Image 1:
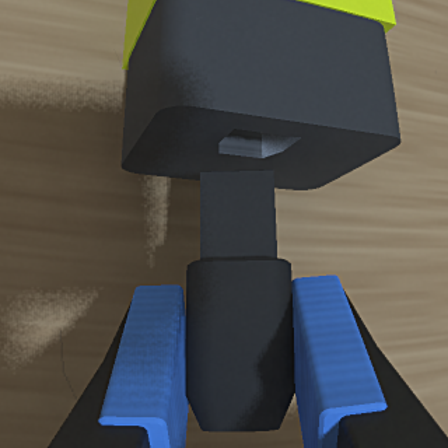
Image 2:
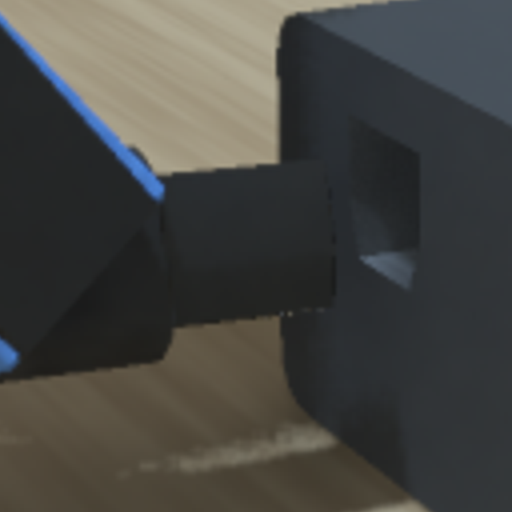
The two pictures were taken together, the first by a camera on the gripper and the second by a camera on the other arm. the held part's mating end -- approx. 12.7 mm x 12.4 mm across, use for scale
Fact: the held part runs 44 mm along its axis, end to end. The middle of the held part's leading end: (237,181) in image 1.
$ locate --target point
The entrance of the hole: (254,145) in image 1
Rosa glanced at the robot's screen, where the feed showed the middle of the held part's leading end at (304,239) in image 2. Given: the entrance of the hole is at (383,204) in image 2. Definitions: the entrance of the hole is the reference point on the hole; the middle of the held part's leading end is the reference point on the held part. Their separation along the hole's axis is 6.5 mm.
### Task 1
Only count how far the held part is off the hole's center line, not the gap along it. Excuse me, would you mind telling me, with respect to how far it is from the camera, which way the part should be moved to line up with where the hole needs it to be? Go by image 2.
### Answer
Nearer the camera
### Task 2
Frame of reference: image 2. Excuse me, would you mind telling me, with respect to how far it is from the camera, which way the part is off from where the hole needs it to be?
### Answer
Too far from the camera
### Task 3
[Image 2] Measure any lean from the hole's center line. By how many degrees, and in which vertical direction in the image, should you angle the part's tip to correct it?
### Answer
3° up
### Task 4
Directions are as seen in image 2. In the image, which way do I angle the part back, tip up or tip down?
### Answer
Tip up
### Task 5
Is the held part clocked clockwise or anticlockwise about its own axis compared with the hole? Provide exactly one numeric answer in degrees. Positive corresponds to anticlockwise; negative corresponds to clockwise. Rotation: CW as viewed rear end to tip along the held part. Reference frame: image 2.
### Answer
23
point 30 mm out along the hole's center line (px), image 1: (256,309)
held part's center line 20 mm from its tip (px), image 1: (239,289)
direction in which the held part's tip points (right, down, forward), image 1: [0.01, -0.89, 0.46]
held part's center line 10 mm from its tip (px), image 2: (197,250)
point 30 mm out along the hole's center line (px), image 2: (57,259)
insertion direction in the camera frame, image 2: [0.88, -0.20, 0.43]
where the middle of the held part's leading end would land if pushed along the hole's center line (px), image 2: (371,227)
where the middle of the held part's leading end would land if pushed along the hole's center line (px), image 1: (236,148)
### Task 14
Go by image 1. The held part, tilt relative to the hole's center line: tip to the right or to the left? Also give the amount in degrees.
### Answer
1 degree left
